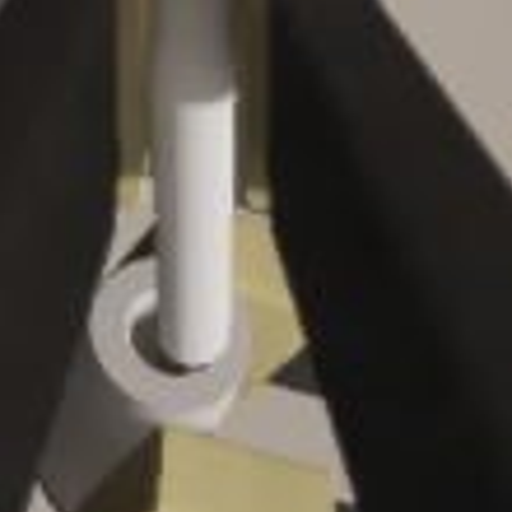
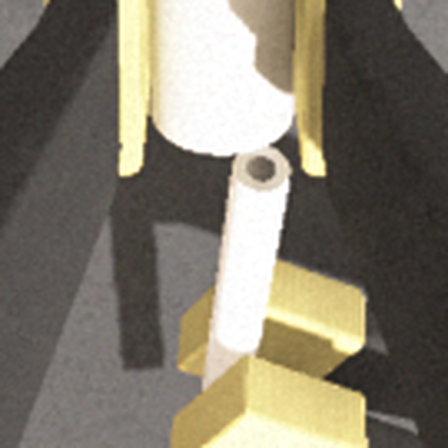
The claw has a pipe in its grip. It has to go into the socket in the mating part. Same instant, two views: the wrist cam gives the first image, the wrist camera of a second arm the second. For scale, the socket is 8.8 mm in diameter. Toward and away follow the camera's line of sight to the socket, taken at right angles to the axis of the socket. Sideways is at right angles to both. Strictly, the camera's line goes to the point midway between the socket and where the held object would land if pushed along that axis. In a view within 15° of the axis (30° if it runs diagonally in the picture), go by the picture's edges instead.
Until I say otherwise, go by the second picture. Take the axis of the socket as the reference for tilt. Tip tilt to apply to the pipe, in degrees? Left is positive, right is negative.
+5°
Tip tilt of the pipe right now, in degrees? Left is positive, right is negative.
-5°
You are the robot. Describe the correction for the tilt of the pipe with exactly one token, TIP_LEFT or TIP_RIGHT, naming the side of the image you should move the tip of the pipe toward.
TIP_LEFT
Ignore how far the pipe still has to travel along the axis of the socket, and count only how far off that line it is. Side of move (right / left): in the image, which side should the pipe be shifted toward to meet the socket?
Left
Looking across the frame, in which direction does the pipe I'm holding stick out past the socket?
To the right.
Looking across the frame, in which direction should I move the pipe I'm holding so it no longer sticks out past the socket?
To the left.
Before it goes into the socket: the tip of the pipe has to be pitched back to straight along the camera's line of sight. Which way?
Away from the lens
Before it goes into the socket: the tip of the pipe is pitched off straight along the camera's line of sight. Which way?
Toward the lens
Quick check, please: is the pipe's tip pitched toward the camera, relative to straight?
Yes
